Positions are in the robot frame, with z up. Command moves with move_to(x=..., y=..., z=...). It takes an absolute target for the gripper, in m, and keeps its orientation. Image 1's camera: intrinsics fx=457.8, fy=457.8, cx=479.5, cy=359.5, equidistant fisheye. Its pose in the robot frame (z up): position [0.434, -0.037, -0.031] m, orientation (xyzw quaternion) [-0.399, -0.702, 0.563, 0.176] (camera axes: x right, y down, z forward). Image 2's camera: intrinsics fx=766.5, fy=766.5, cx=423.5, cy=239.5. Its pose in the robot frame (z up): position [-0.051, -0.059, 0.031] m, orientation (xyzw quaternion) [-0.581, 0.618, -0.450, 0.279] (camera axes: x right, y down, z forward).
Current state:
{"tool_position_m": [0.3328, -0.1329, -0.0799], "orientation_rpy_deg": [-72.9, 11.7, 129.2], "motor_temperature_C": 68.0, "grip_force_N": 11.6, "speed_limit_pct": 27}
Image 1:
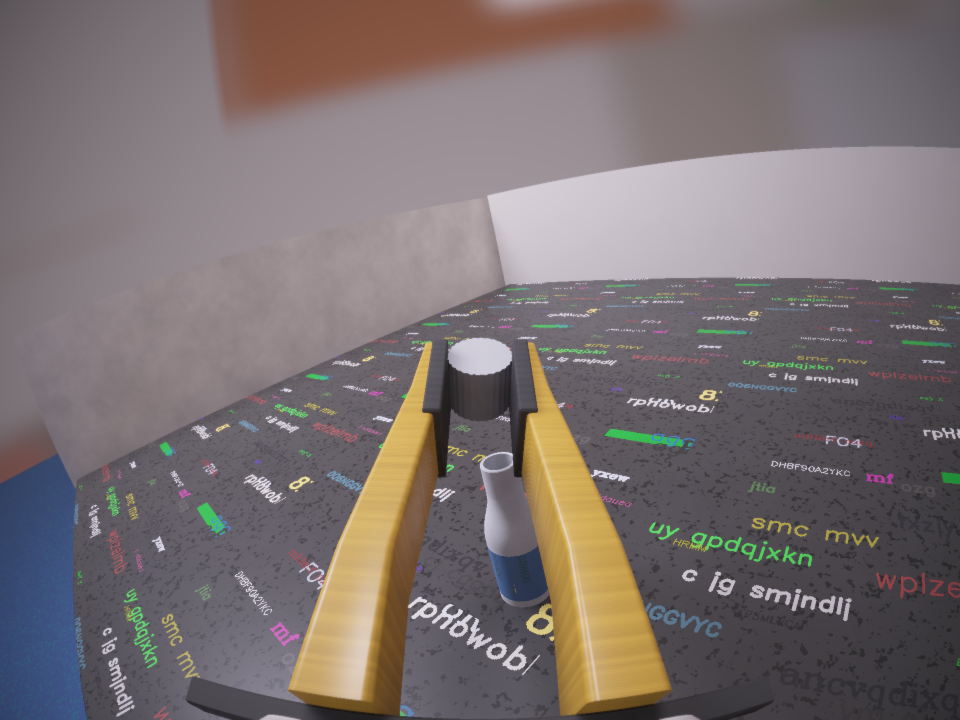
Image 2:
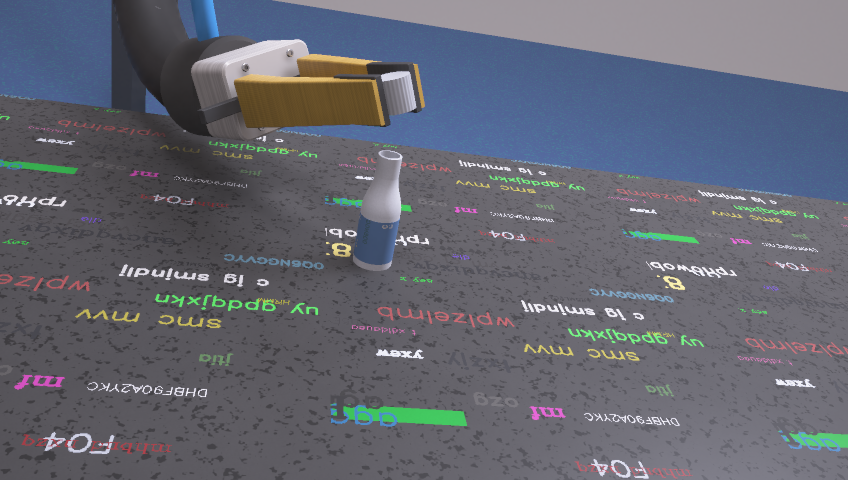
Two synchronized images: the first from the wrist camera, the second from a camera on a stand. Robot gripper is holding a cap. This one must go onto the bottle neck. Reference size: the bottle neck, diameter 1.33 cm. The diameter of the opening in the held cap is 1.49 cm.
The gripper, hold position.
move_to(x=0.3328, y=-0.1329, z=-0.0799)
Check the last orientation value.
[-72.9, 11.7, 129.2]
